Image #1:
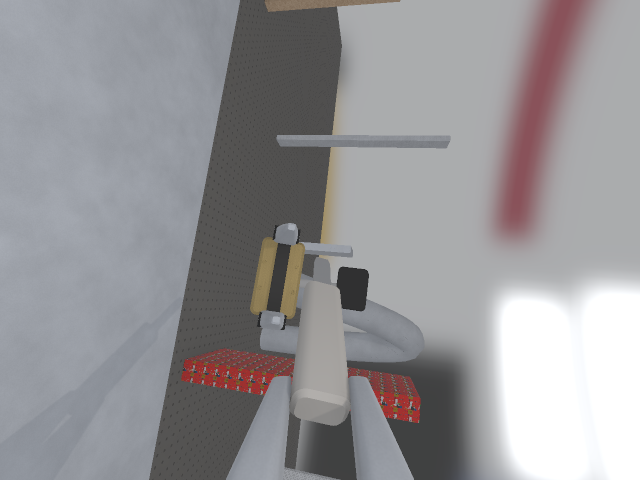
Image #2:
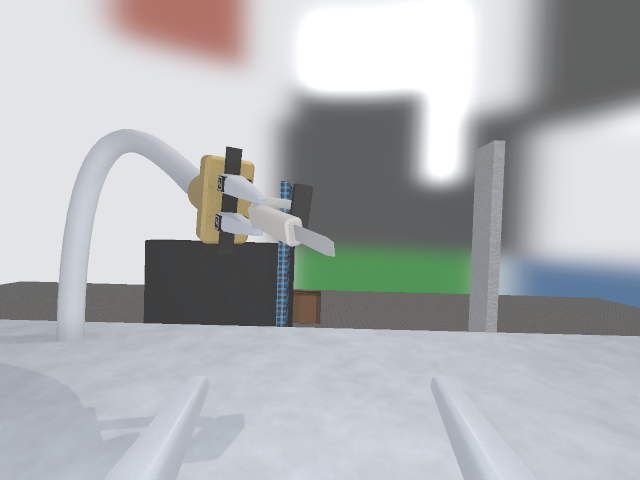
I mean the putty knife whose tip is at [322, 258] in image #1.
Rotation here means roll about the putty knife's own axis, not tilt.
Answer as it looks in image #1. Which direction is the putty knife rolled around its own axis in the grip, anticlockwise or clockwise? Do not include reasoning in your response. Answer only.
clockwise

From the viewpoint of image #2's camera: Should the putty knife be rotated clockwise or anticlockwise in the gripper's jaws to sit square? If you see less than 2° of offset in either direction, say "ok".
clockwise

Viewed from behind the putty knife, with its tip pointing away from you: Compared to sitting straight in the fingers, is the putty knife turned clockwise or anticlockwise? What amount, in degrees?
16° clockwise
